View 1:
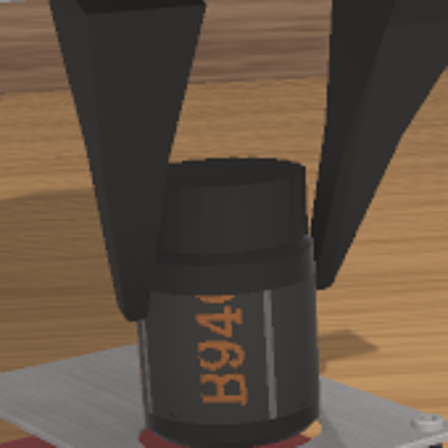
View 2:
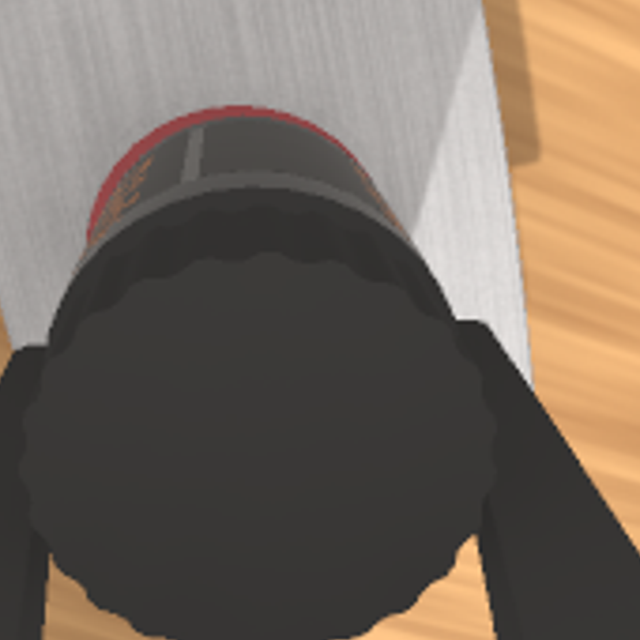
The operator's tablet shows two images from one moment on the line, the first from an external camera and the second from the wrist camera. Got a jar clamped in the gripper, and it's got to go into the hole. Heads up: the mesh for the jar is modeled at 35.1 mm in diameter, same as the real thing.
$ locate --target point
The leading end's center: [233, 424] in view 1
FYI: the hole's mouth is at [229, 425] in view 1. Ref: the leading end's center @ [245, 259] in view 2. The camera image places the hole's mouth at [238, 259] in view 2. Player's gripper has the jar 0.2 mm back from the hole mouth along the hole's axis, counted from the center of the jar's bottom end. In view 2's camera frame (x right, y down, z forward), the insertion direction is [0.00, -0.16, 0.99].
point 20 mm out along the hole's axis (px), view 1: [223, 328]
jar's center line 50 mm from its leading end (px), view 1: [217, 171]
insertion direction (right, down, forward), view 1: [0.05, 0.93, 0.36]
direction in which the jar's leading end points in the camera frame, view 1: [0.04, 0.93, 0.35]
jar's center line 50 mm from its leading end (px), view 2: [260, 481]
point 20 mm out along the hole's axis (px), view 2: [240, 322]
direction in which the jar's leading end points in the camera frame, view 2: [0.00, -0.16, 0.99]
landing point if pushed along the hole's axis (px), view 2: [245, 258]
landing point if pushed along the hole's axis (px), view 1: [233, 425]
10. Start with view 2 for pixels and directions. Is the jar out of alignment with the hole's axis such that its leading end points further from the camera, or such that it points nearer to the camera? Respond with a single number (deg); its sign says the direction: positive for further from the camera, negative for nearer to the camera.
0
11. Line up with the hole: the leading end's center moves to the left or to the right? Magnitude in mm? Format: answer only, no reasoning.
left, 0.8 mm
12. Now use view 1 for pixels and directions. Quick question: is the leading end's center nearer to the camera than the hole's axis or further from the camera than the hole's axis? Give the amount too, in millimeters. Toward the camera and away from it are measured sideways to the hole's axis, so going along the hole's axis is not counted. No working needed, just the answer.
further, 0.4 mm
